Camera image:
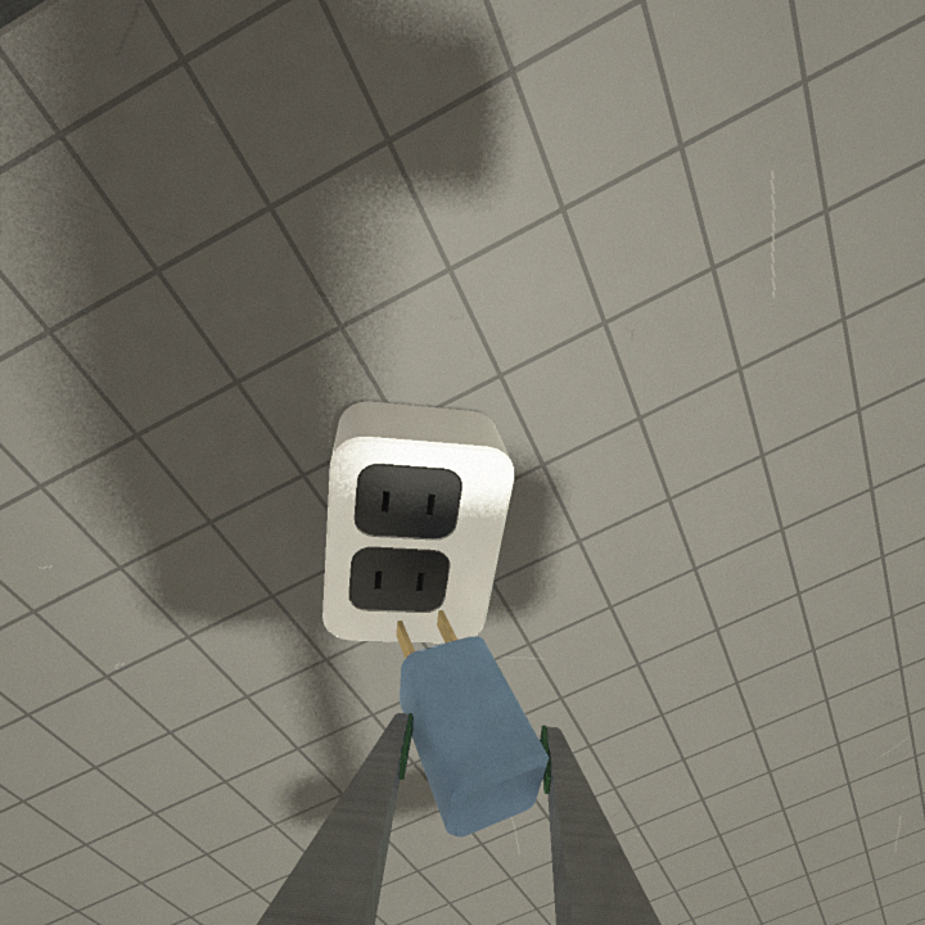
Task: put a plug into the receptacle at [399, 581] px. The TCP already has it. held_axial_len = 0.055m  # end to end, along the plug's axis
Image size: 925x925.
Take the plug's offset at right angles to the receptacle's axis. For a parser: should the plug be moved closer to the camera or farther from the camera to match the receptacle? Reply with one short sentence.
It should be moved closer to the camera.

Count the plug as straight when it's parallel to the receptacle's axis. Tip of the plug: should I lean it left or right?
Right.

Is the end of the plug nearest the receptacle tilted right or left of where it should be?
left

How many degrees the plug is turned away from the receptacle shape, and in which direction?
5° counterclockwise

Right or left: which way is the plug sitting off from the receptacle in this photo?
right

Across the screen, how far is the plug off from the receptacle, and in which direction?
5.3 mm to the right

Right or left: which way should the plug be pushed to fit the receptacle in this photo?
It should be pushed to the left.

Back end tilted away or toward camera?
away

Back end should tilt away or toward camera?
toward
